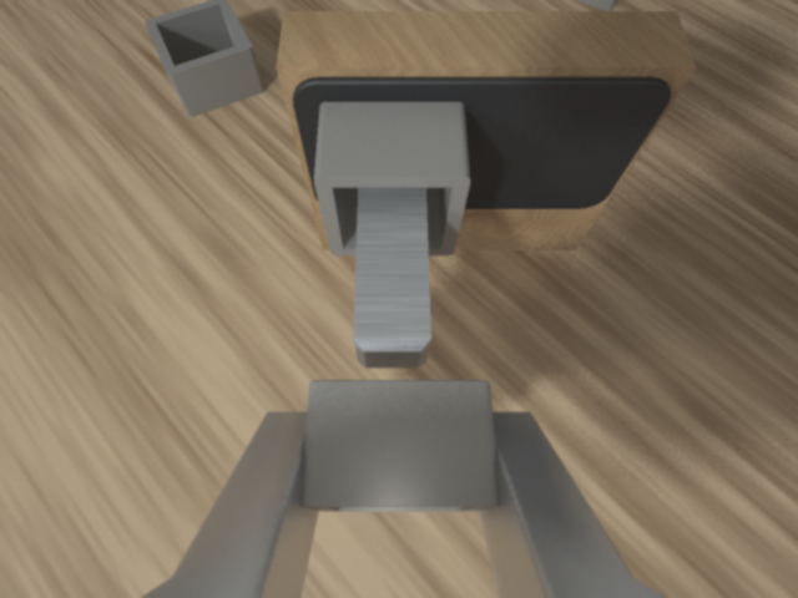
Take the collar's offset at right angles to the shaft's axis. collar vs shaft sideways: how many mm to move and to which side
1 mm, left

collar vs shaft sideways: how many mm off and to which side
1 mm, right

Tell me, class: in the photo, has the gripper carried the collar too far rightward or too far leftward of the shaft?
It has carried it too far rightward.

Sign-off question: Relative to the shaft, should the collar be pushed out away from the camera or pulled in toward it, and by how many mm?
In toward the camera, 3 mm
